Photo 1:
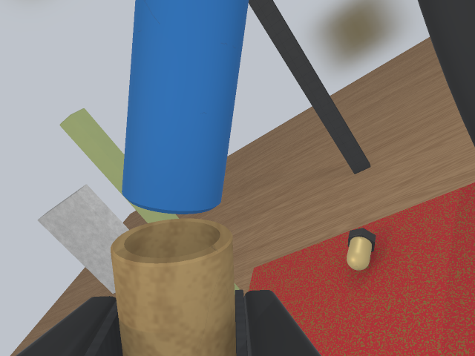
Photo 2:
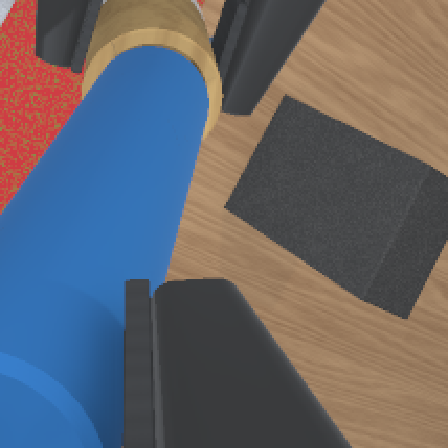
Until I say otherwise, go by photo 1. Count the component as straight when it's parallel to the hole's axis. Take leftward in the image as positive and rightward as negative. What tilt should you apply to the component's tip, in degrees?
-10°
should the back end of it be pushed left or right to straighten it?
left
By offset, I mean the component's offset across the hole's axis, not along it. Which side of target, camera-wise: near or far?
Near.
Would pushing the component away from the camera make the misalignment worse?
No
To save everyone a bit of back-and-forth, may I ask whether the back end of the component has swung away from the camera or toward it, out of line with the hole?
Toward
